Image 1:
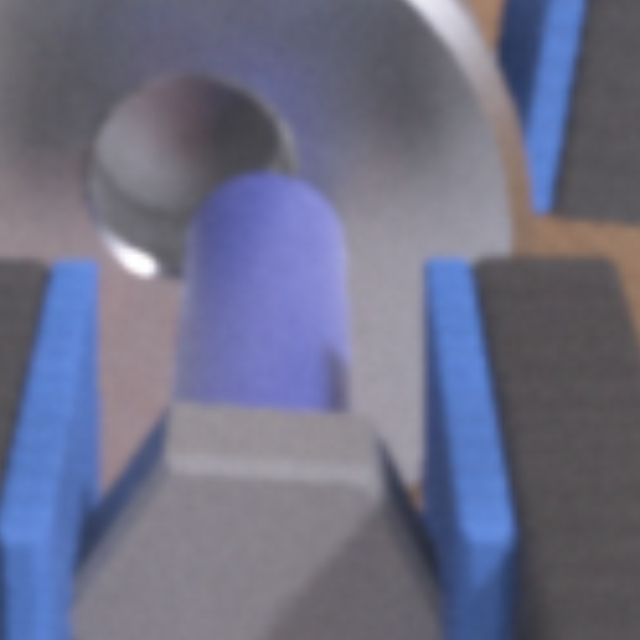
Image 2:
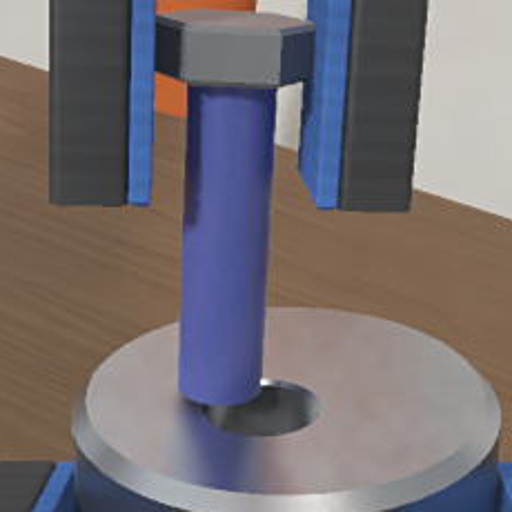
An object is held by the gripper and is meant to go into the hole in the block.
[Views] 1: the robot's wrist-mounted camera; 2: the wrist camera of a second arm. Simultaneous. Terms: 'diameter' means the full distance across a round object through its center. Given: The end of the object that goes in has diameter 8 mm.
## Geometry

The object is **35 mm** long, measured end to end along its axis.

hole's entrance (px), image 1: (190, 176)
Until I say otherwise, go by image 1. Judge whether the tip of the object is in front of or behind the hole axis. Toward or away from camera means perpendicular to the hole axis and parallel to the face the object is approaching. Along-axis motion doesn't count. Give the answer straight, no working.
behind
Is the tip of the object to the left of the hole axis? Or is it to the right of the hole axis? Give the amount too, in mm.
3.4 mm right
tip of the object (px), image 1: (265, 248)
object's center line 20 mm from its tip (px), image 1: (261, 439)
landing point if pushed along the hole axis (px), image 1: (265, 246)
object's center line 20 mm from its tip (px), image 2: (228, 183)
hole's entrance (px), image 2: (262, 406)
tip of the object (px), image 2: (219, 386)
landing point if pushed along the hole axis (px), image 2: (219, 389)
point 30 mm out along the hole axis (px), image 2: (261, 87)
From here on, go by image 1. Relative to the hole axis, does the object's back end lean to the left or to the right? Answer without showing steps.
left
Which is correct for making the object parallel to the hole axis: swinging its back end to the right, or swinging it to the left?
right
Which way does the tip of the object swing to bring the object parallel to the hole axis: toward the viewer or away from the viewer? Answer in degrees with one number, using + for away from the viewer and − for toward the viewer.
1
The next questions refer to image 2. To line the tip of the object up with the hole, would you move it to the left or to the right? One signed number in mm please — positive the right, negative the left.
4.0
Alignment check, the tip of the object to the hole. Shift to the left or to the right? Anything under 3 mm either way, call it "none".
right
